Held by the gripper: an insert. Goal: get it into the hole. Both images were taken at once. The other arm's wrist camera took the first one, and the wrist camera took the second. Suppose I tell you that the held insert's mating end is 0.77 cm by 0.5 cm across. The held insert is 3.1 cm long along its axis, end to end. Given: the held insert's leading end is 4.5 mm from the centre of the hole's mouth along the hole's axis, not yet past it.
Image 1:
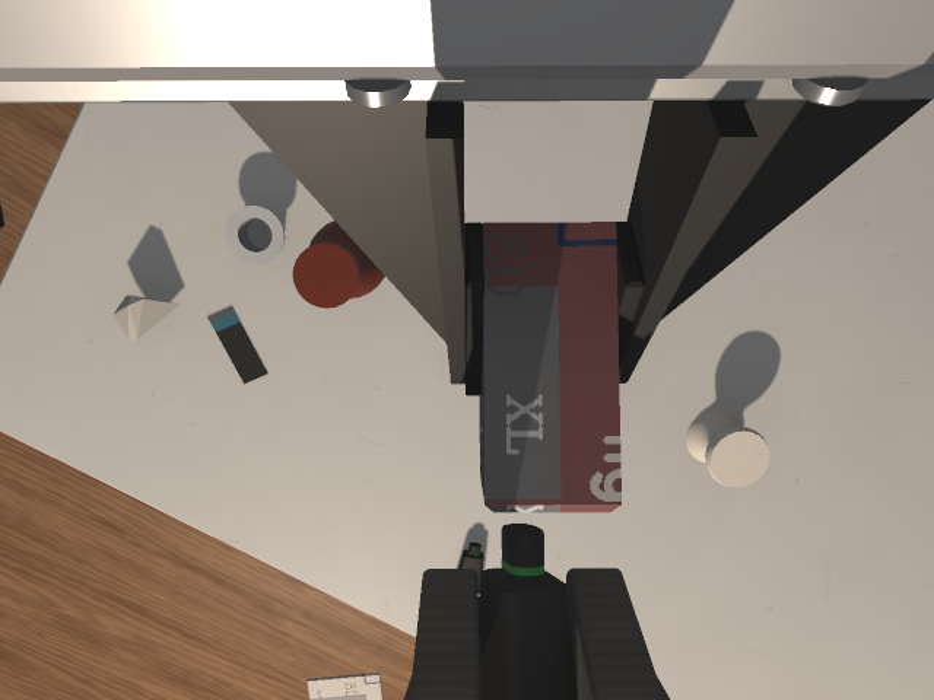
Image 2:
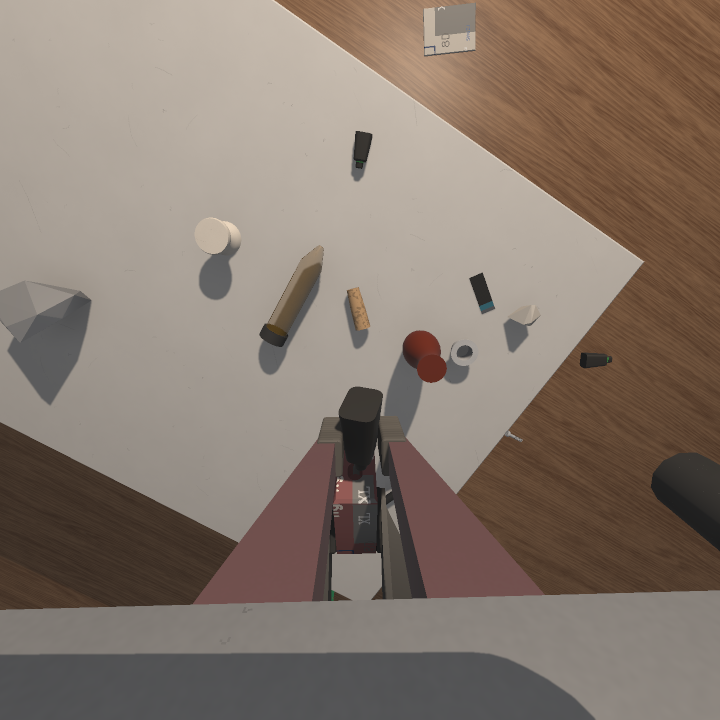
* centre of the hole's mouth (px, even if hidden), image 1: (540, 496)
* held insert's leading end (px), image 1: (522, 528)
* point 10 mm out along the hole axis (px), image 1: (541, 568)
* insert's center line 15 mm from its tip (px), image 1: (523, 637)
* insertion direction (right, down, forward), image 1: [0.00, -1.00, 0.07]
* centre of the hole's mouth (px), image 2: (355, 471)
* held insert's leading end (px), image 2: (361, 463)
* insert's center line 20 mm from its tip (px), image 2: (361, 426)
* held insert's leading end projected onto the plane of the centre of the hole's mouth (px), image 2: (361, 471)
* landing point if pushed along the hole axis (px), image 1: (522, 496)

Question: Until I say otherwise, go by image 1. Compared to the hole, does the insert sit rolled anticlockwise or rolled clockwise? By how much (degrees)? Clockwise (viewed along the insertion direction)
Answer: 17° clockwise

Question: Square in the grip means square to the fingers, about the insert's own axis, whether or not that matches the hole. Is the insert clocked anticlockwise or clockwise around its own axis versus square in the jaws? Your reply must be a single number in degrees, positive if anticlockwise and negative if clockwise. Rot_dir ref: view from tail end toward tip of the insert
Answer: -17
